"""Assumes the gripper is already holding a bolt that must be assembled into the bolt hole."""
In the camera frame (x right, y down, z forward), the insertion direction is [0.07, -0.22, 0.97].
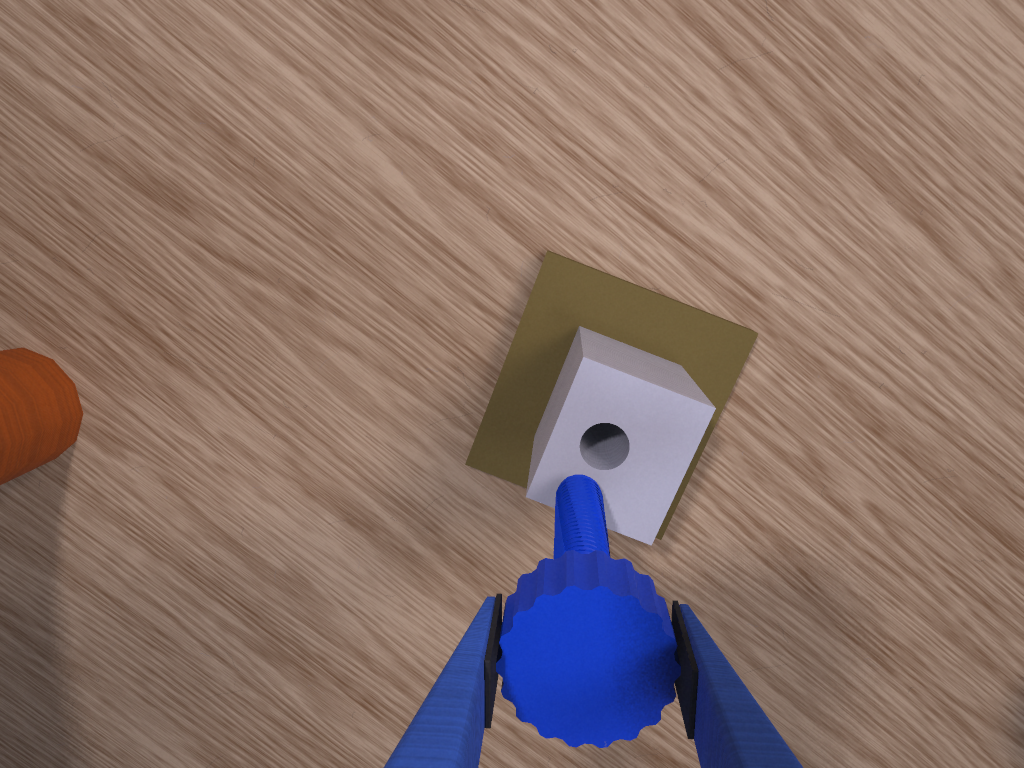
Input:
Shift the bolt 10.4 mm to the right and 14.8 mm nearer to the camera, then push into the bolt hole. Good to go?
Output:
Yes. It's already straight, so go ahead.
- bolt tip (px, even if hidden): [578, 495]
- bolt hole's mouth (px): [604, 446]
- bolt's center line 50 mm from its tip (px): [582, 565]
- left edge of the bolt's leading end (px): [557, 497]
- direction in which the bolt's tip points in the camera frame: [0.07, -0.22, 0.97]
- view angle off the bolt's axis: 22 degrees
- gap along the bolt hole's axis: 5.1 mm
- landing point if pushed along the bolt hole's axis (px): [578, 489]
